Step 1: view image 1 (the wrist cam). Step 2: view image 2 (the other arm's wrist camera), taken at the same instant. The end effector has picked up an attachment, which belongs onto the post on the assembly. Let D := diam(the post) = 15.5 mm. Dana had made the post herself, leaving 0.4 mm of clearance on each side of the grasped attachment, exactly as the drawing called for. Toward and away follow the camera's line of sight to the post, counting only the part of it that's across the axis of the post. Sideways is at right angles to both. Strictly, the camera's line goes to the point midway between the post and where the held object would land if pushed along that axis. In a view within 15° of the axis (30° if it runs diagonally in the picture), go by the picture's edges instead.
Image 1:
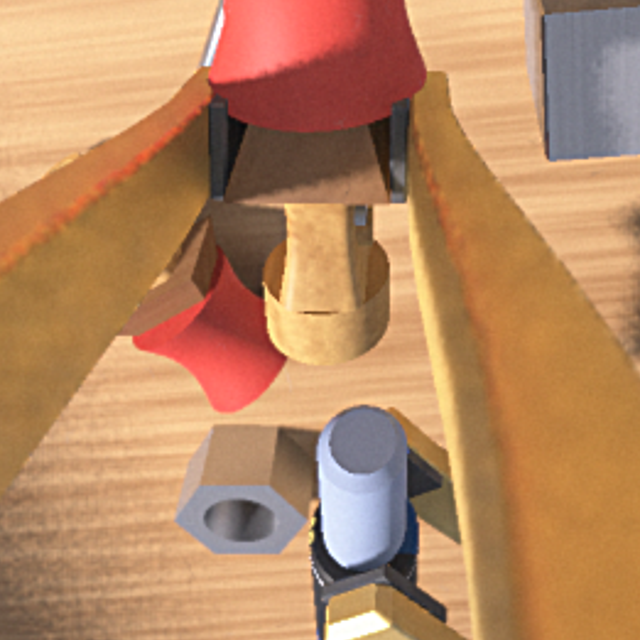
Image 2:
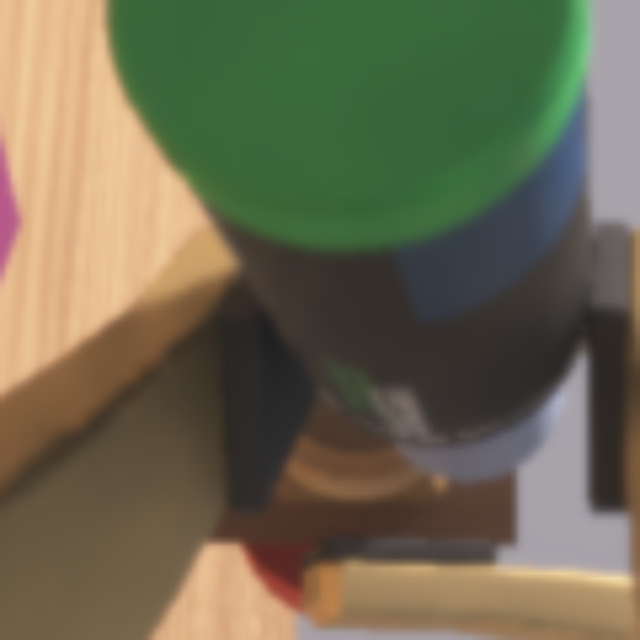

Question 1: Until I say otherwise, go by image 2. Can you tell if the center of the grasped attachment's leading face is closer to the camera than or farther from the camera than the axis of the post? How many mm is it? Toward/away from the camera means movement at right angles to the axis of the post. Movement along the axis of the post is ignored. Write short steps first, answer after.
Image 2: leading end at (361, 366), post at (472, 393)
Image 1: leading end at (329, 317), post at (362, 440)
Let g be the gap along the axis, d the offset away from image 2's camera, and s the offset to the right in image 2
s ≈ -8.1 mm
In image 2 it looks -5.6 mm out along the axis: 0.23 g - 0.97 d - 0.11 s = -5.6
In image 1 it looks 19.1 mm out along the axis: 0.51 g + 0.42 d - 0.75 s = 19.1
Solving: g = 16.8 mm, d = 10.7 mm
Answer: Farther, 10.7 mm
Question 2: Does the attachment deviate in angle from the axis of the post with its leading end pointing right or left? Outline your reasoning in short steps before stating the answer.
Leading end at (361, 366)
50 mm back along its center line: (358, 460)
If it were straight, that would be at (413, 466)
The difference has a component of 48.1 px left
At about 8.51 px/mm, that's 48.1 / 8.51 = 5.7 mm
Its tail end leans asin(5.7 / 50) = 7° that way, so its leading end points right
Answer: Right
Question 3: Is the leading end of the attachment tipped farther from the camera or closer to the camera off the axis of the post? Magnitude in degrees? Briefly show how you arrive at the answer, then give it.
Leading end at (361, 366)
50 mm back along its center line: (358, 460)
If it were straight, that would be at (413, 466)
The difference has a component of 27.8 px farther from the camera
At about 8.21 px/mm, that's 27.8 / 8.21 = 3.4 mm
Its tail end leans asin(3.4 / 50) = 4° that way, so its leading end points closer to the camera
Answer: Closer, 4°
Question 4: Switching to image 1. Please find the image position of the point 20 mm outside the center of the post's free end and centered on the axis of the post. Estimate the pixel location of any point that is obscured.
(361, 367)
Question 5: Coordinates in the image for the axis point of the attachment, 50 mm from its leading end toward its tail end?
(318, 62)
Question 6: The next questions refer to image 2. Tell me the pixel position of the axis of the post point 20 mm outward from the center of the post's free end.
(486, 441)
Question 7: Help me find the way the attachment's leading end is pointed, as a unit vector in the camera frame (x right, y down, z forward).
[0.15, -0.39, -0.91]
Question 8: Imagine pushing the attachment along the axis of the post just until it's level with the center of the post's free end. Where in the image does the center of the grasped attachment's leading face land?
(336, 320)
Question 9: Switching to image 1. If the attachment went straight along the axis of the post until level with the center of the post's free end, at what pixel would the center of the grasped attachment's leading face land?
(331, 376)
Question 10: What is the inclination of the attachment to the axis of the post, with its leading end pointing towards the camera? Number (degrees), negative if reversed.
8
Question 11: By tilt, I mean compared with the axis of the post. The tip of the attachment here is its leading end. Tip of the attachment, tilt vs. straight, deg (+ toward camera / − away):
8°
